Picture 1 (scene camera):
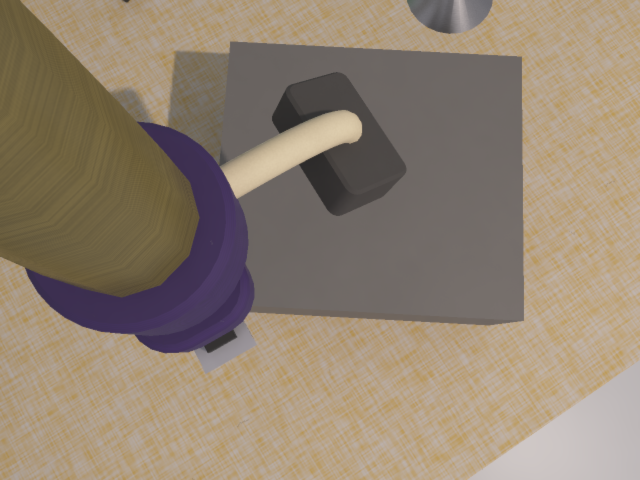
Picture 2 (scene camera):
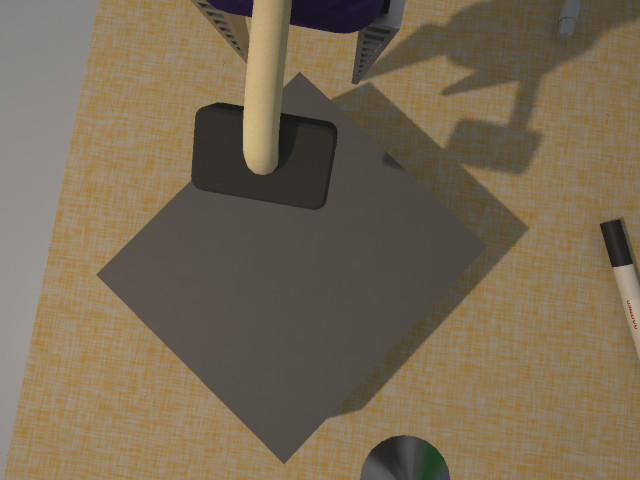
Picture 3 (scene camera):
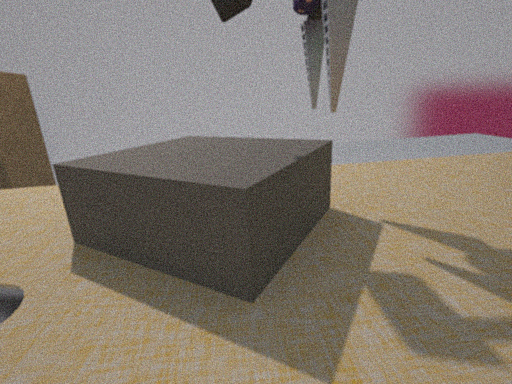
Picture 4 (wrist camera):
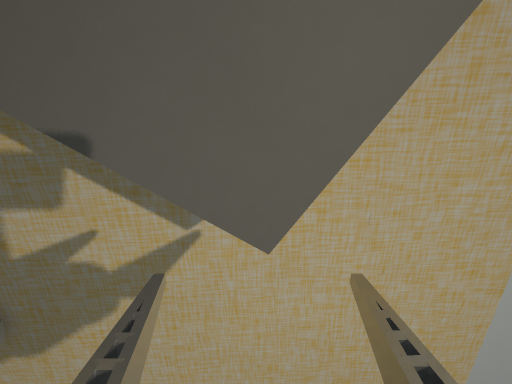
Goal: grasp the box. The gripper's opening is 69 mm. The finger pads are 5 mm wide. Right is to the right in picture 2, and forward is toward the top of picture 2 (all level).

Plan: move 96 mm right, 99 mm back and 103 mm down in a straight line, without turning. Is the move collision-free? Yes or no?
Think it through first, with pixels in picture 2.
Path of the gripper's tip: [302, 71] to [415, 231]
Height above the table: 116 mm to 13 mm
After 57 mm, a finger hits the box at [295, 126].
Answer: No
